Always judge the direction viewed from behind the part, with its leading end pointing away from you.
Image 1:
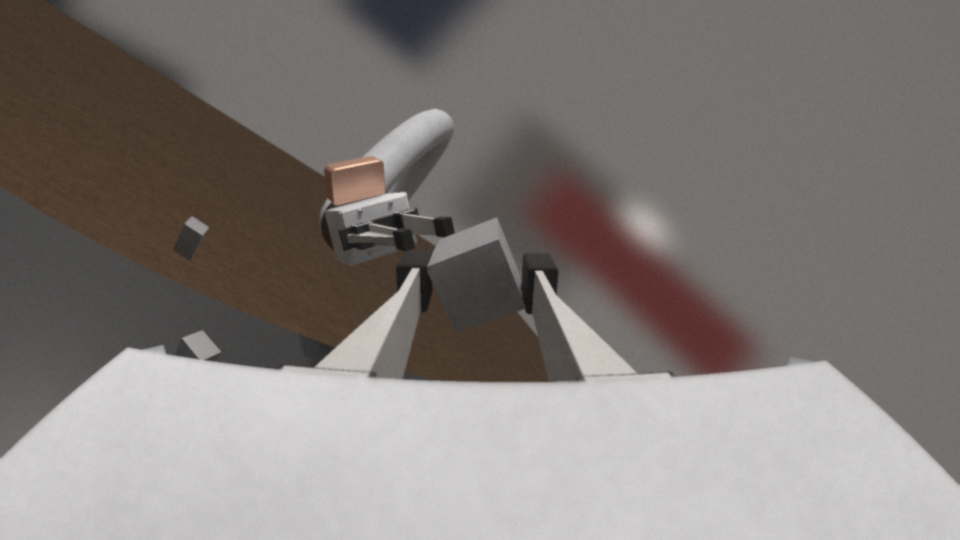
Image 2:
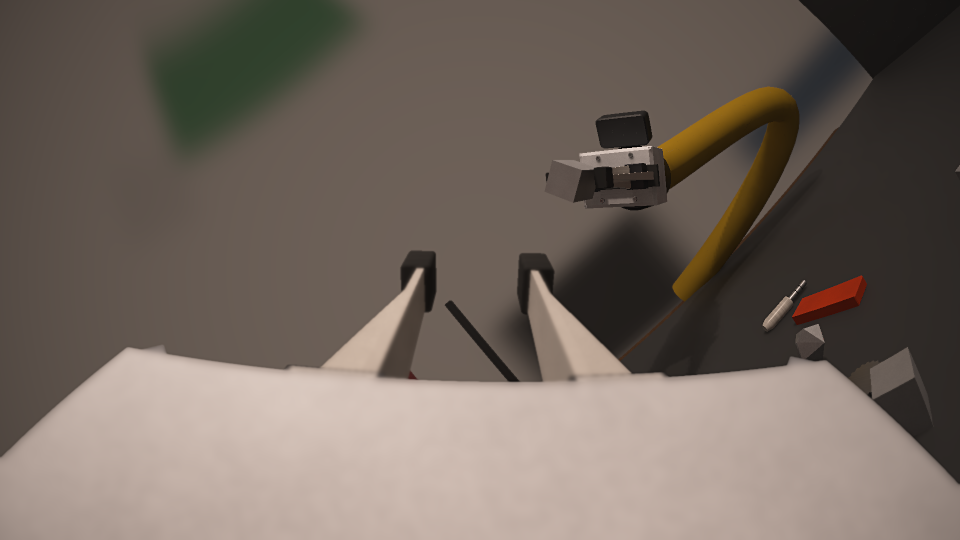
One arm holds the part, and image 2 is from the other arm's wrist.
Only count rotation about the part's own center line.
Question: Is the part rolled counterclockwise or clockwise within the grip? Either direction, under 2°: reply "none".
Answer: Counterclockwise
